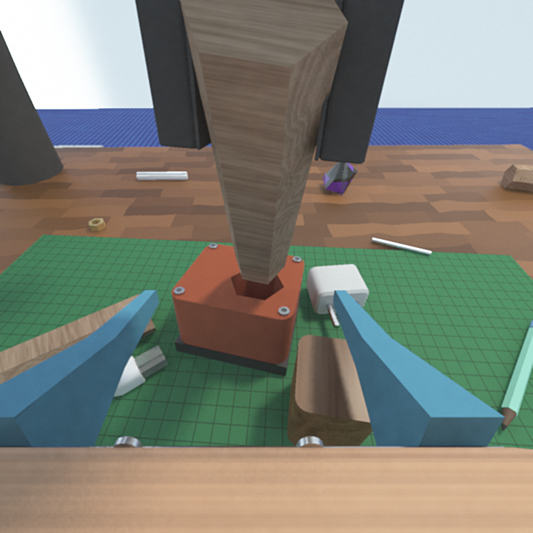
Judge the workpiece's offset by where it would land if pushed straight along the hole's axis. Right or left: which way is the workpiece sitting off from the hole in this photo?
right
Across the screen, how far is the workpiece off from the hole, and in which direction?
1.2 mm to the right
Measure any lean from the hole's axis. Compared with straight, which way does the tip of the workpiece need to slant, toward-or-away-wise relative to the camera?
Toward the camera
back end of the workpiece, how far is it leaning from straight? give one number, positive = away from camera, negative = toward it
-35°
